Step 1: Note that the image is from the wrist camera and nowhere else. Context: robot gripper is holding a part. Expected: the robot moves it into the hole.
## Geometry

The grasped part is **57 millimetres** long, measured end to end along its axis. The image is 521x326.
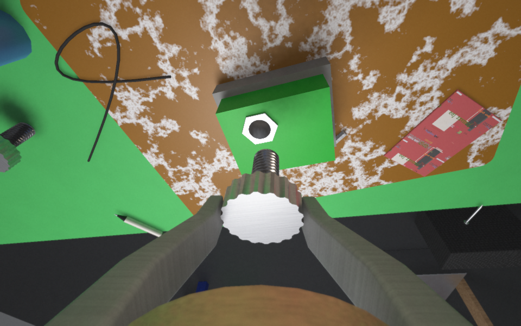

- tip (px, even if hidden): (266, 158)
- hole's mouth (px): (259, 129)
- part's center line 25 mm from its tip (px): (264, 181)
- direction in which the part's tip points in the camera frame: [0.08, -0.64, 0.77]
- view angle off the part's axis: 39 deg
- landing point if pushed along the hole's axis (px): (267, 128)
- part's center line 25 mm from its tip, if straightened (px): (265, 181)
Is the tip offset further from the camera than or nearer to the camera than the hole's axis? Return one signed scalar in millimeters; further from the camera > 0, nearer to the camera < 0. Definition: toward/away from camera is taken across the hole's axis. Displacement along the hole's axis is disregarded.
-1
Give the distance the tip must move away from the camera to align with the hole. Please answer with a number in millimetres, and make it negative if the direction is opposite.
1
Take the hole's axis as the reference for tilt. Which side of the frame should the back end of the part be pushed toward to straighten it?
Right
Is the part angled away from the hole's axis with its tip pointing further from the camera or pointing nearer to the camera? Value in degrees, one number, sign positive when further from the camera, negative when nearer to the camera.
0
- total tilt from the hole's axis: 2 deg
